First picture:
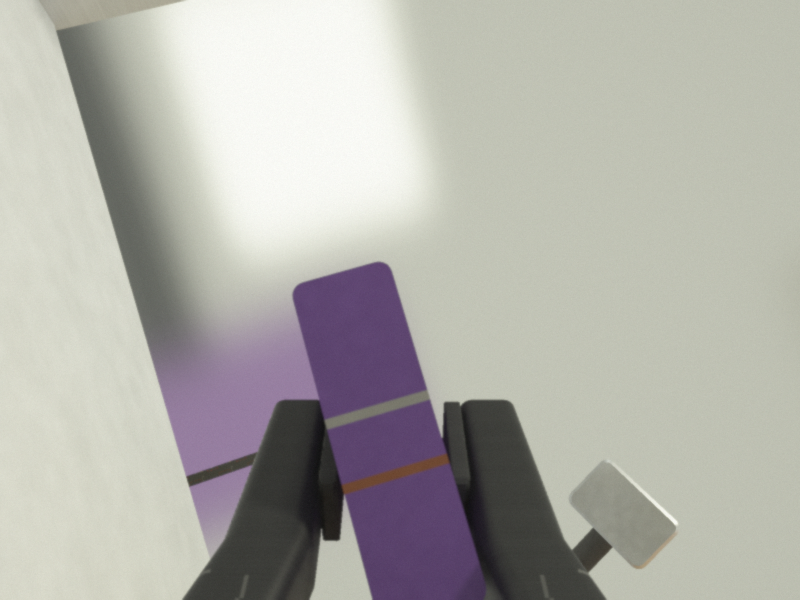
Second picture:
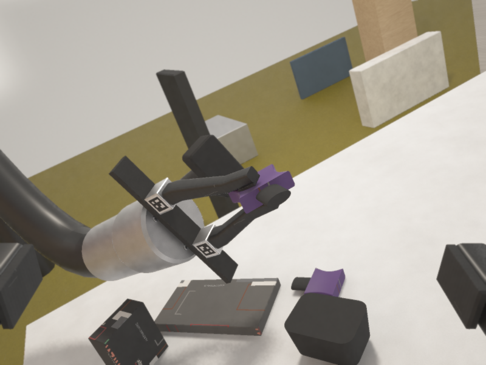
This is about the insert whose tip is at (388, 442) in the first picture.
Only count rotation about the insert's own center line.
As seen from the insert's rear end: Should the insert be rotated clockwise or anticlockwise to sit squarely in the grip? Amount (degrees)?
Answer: 16 degrees clockwise
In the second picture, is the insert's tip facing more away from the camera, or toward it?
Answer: toward
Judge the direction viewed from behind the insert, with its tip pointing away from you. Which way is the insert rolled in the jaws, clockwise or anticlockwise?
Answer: anticlockwise
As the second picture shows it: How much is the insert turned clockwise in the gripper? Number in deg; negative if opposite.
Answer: 16
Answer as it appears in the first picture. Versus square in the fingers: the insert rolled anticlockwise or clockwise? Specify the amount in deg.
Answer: 16 degrees anticlockwise
